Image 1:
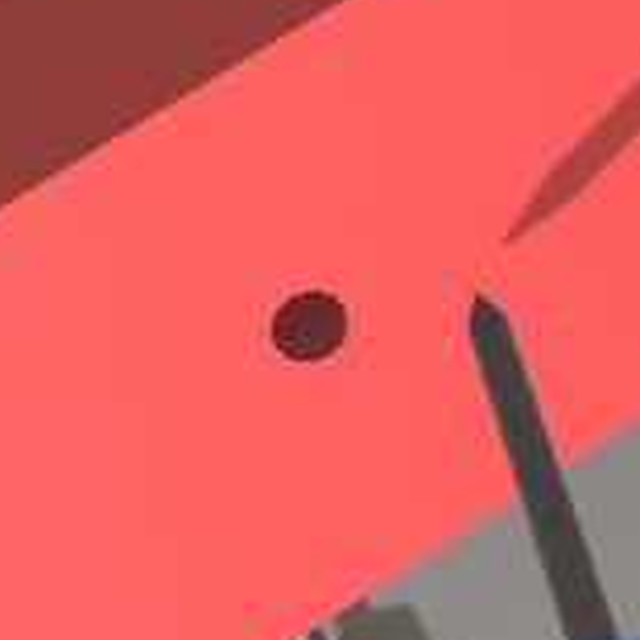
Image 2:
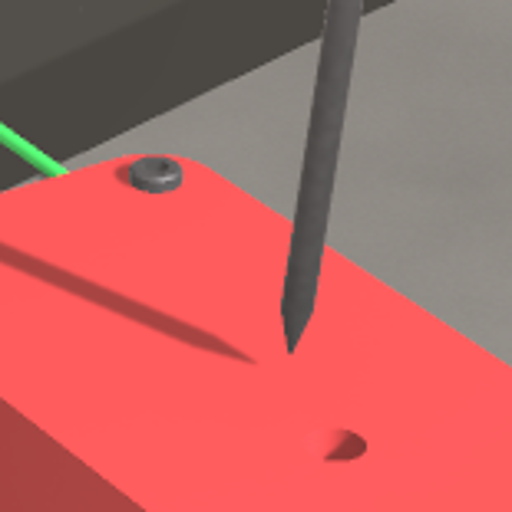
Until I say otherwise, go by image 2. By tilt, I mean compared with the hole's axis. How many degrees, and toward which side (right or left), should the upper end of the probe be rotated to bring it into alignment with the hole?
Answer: 5° to the left

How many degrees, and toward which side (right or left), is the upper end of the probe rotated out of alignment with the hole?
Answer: 5° to the right

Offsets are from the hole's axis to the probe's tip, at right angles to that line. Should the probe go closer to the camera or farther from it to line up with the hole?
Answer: Closer

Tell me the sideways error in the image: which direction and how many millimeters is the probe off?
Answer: Left, 3.9 mm

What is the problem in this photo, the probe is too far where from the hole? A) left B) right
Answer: A
